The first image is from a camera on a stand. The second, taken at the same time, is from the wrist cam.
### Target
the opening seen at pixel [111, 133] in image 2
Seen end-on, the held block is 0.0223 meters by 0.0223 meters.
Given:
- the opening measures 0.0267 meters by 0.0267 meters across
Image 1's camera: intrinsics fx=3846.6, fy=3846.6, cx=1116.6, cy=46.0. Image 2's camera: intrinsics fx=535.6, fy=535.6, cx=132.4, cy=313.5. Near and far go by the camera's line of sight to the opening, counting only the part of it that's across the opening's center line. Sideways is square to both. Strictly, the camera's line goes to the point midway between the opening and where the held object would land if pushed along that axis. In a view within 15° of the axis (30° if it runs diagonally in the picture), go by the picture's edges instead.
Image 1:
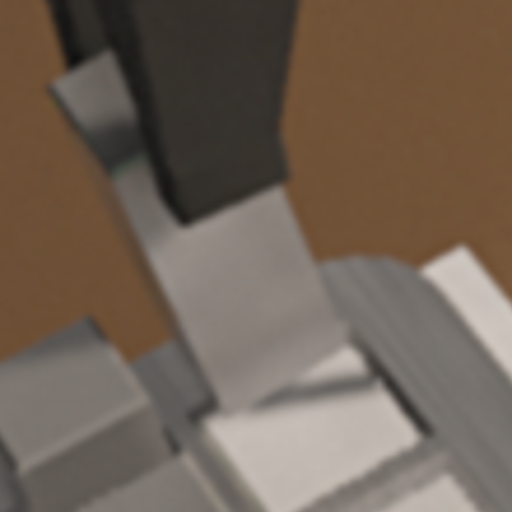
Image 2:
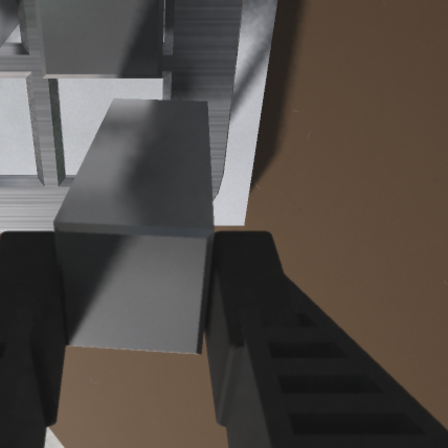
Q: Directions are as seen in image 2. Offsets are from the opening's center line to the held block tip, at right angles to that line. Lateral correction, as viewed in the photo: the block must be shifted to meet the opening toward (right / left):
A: Left
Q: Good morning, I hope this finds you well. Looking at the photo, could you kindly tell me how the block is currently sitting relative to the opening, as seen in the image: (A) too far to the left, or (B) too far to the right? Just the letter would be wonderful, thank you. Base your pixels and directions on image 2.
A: B
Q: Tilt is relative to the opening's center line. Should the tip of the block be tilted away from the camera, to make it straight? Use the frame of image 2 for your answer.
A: No
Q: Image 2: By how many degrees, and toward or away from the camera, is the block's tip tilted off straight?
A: 3 degrees, away from the camera.
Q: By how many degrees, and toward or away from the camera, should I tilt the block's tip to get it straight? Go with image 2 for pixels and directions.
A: 3 degrees, toward the camera.
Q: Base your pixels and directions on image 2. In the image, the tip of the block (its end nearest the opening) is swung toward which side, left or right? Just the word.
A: right
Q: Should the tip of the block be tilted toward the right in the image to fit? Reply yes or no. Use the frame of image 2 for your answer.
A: no
